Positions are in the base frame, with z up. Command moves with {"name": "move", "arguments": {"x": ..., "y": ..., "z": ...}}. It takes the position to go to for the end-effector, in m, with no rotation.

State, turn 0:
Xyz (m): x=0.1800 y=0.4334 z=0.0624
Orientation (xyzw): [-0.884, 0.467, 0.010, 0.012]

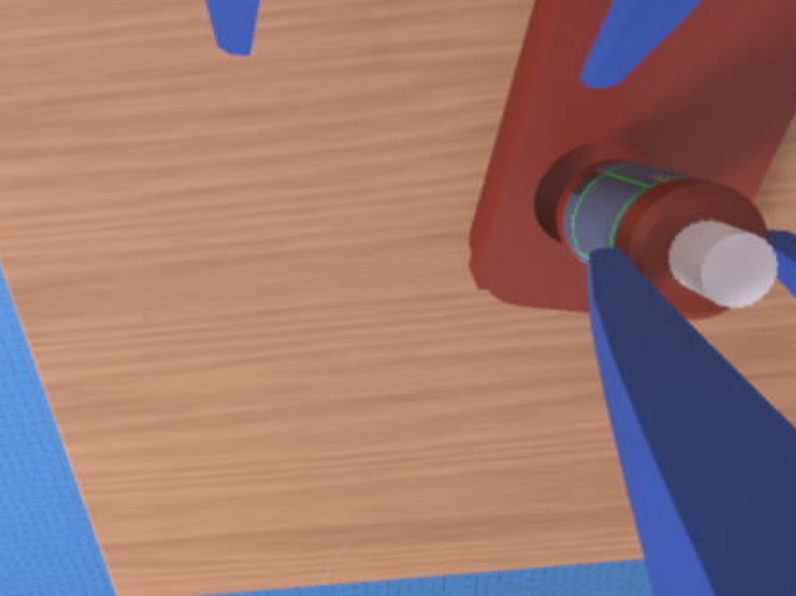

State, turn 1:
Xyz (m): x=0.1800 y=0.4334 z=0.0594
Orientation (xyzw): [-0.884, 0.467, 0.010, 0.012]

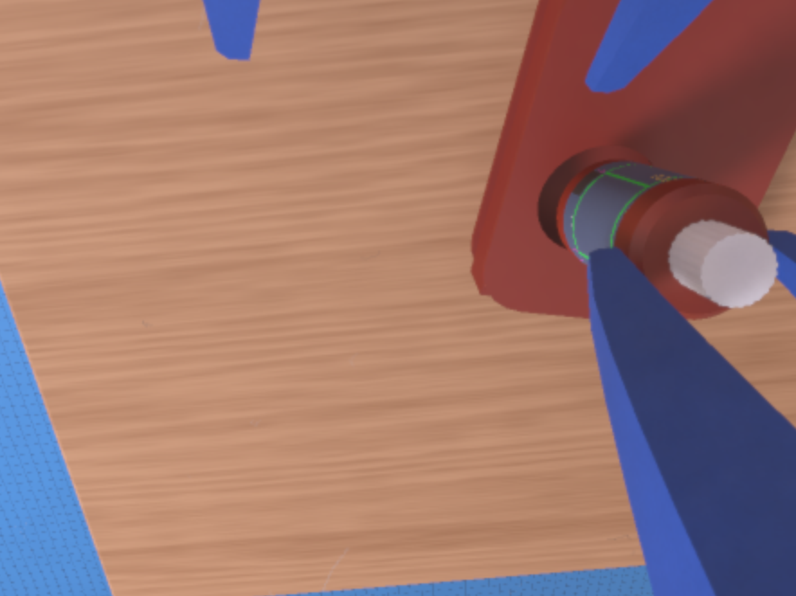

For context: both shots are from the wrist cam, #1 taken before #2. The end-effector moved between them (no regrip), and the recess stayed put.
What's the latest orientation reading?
[-0.884, 0.467, 0.010, 0.012]
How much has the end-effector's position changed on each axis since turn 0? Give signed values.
x=0.0000 y=0.0000 z=-0.0030
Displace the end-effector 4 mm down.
{"name": "move", "arguments": {"x": 0.1800, "y": 0.4334, "z": 0.0554}}
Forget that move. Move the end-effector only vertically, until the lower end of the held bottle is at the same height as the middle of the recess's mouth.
{"name": "move", "arguments": {"x": 0.1800, "y": 0.4334, "z": 0.0522}}
